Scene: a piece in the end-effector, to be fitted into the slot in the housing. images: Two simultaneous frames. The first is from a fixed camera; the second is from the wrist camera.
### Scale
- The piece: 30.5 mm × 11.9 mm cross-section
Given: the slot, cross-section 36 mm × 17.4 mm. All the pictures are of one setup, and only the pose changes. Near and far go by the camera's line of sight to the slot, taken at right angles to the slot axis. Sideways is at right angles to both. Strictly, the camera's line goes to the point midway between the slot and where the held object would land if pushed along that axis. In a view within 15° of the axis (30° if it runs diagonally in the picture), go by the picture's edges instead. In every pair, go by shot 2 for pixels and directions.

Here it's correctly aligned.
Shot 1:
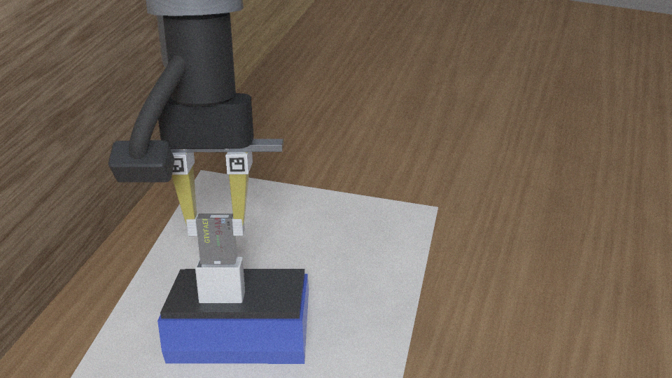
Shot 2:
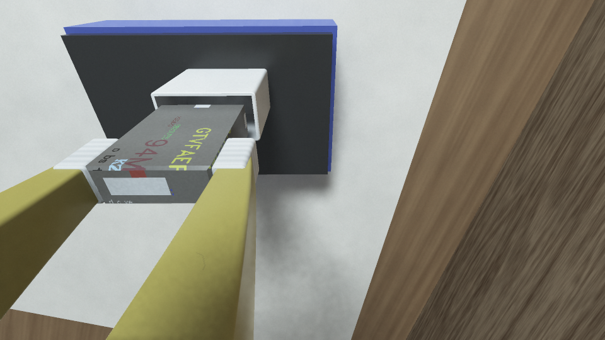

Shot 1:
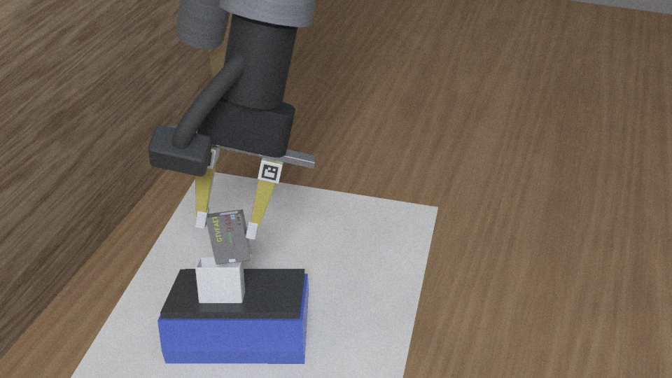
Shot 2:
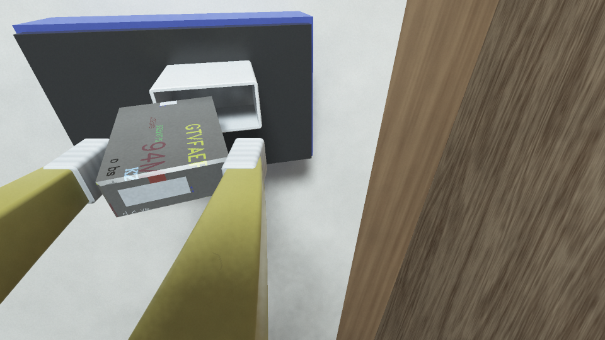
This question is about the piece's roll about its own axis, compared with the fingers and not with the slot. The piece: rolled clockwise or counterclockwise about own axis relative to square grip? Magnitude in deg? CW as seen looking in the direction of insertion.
Clockwise, 1°
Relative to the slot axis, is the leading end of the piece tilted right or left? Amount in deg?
Left, 8°
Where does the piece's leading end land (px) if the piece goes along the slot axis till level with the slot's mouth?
(173, 113)
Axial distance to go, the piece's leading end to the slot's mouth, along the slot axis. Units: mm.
2.4 mm

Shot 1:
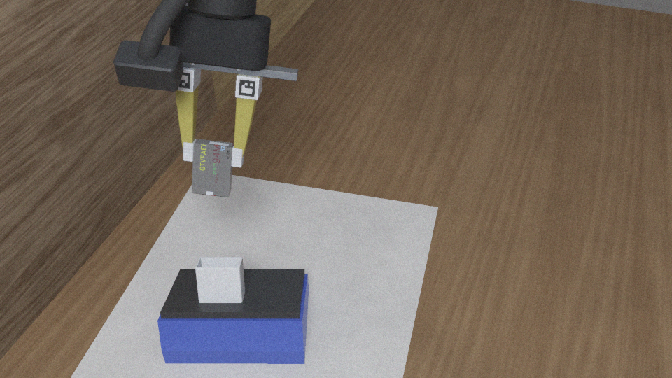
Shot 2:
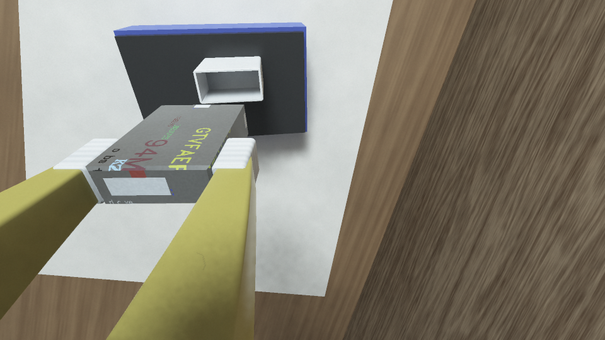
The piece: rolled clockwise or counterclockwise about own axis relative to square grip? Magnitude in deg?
0°
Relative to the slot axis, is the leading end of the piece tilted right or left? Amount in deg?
Right, 7°
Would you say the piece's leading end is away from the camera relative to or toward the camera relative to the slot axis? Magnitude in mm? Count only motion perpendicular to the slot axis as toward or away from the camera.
Toward, 6.2 mm
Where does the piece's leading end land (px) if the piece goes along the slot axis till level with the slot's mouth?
(226, 74)
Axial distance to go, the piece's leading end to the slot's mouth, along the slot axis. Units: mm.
69.5 mm

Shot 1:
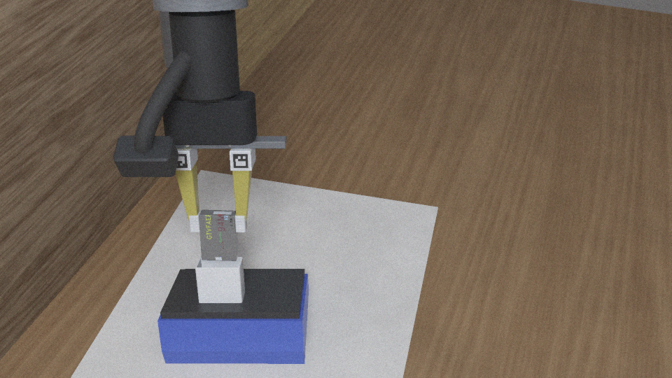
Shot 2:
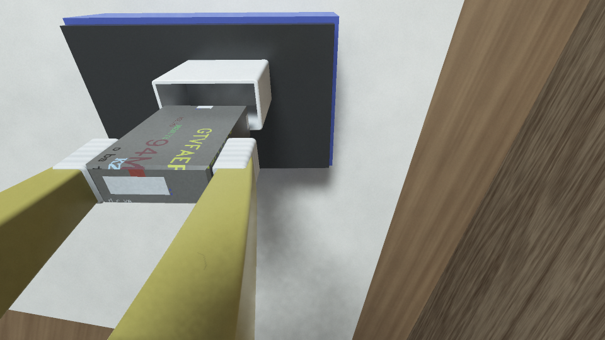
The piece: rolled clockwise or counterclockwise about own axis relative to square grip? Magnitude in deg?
0°
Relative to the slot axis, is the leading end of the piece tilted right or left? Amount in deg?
Right, 2°
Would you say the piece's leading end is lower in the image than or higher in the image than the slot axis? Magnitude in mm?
Lower, 4.5 mm
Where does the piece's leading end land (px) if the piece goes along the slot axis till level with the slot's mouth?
(211, 117)
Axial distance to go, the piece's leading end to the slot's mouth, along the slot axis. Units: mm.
2.1 mm

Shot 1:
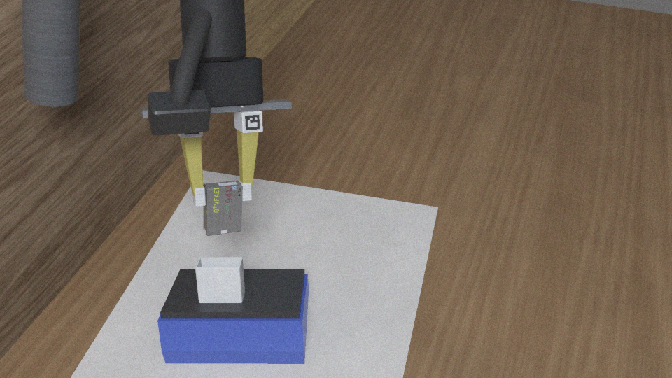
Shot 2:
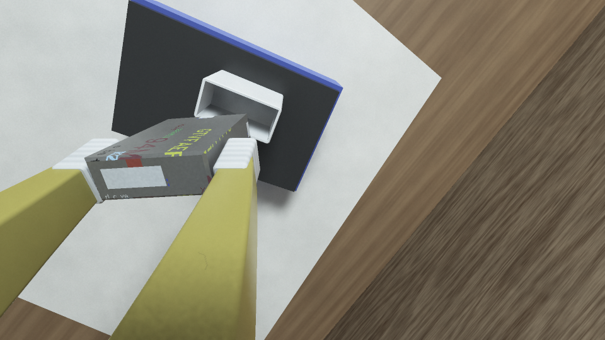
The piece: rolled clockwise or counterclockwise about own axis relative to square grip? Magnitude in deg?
Counterclockwise, 4°
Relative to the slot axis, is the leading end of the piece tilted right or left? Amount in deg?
Right, 5°
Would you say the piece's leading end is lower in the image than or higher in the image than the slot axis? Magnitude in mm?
Higher, 0.1 mm
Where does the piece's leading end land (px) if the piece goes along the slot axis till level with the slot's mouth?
(227, 112)
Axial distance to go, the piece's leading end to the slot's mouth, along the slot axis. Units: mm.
29.6 mm
